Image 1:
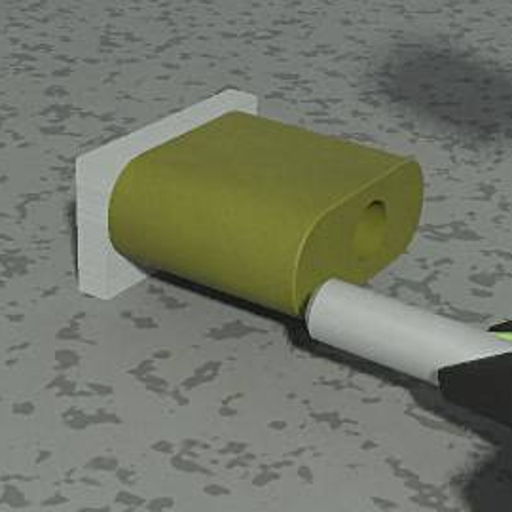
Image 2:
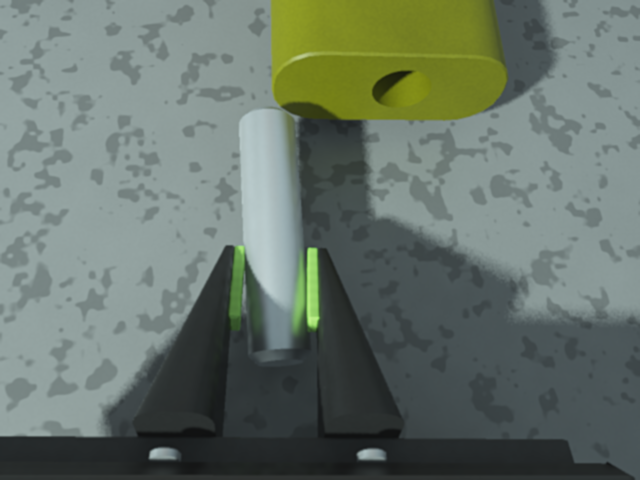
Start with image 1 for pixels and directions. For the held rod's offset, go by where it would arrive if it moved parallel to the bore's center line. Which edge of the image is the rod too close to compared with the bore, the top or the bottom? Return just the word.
bottom
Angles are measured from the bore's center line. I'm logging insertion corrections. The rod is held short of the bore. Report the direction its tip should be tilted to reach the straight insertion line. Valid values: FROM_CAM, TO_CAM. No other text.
FROM_CAM
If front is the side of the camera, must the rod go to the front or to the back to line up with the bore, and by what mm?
To the back, 28 mm.
